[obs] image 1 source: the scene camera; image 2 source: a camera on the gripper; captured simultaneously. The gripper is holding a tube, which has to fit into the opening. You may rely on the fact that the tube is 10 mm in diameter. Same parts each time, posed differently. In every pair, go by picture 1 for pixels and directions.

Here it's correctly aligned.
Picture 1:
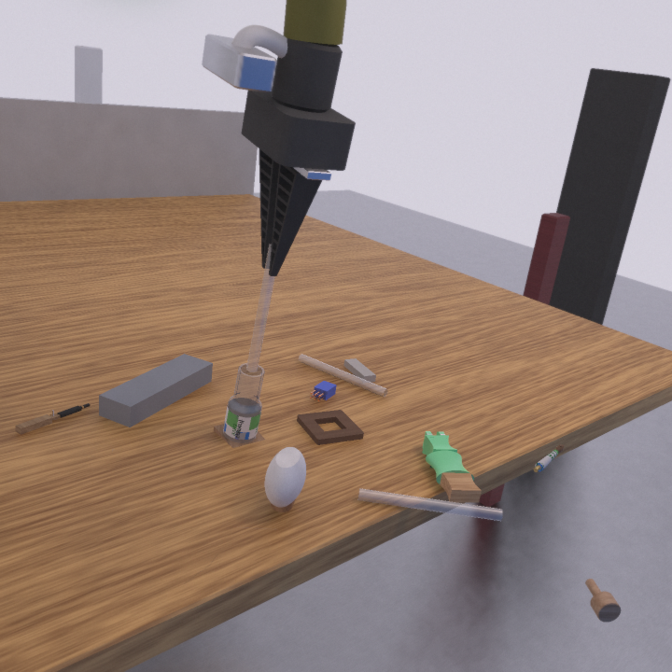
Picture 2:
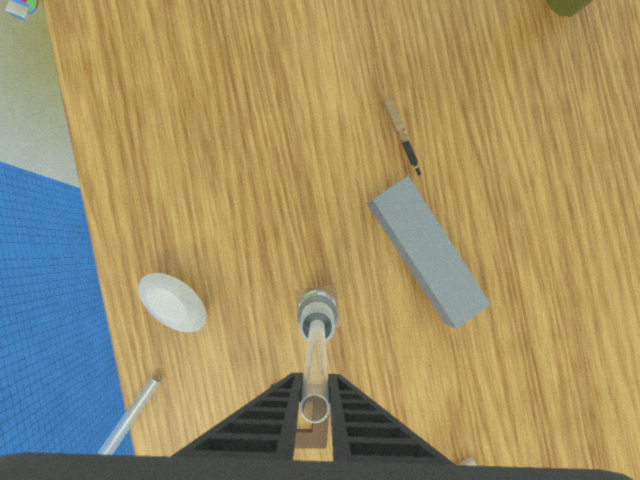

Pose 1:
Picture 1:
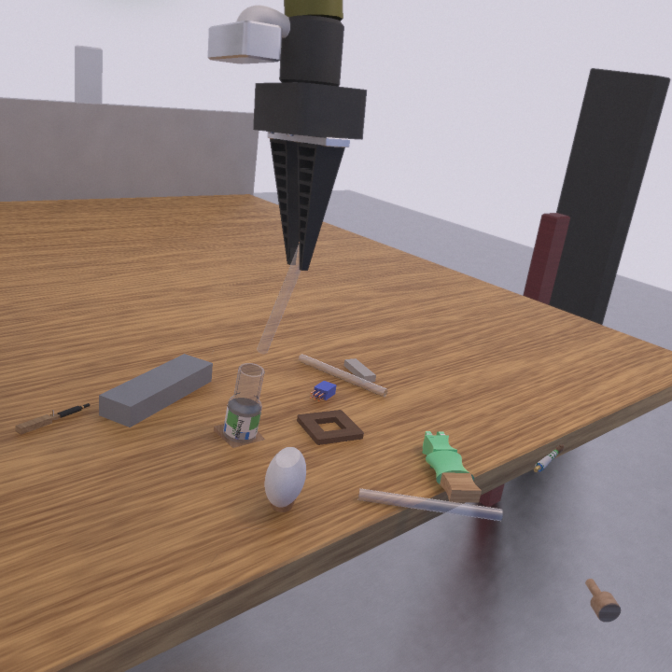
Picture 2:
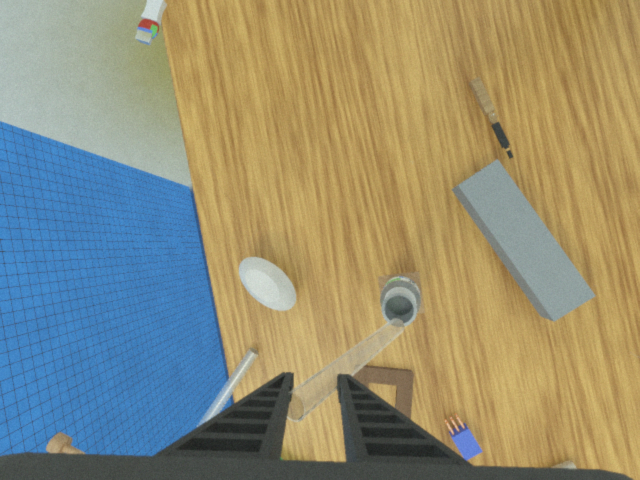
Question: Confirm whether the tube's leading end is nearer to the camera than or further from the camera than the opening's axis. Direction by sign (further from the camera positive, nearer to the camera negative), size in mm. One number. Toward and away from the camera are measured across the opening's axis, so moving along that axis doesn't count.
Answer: 2.4

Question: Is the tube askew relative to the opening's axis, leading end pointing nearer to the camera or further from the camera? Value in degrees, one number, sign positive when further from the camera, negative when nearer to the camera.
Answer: 13

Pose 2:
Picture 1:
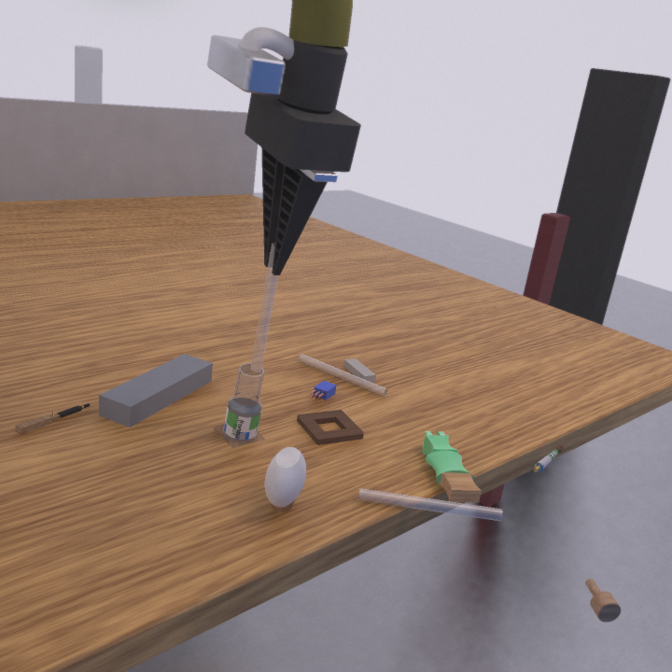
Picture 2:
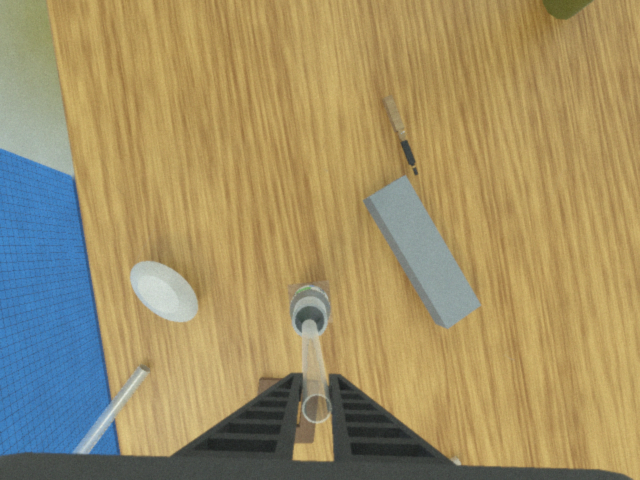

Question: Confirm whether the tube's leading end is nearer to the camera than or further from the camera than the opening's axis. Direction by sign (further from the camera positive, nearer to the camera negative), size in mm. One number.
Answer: 1.8

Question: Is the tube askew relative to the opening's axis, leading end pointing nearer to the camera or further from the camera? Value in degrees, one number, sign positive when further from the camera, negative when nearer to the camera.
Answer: -1

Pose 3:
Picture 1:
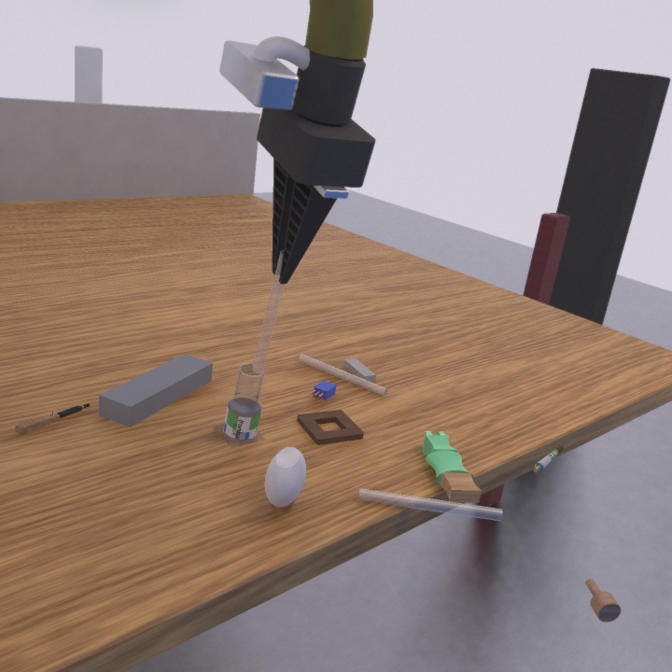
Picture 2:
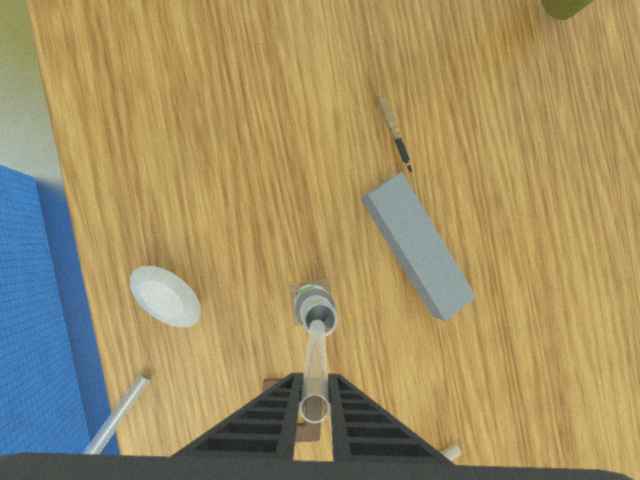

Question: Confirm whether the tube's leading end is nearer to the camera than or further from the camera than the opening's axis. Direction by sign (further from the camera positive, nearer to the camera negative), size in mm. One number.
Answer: 0.5

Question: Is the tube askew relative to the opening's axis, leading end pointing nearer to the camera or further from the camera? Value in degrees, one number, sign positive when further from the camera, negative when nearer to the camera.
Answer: 5
